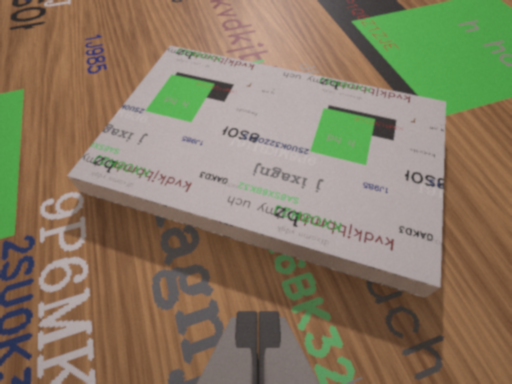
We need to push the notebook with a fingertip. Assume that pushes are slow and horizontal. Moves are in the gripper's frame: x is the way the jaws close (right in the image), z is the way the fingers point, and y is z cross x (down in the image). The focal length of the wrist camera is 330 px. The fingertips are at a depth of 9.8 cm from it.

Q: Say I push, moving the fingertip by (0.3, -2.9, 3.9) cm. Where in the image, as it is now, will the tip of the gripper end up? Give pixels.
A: (266, 193)

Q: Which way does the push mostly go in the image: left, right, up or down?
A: up

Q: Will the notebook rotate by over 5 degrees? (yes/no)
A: no
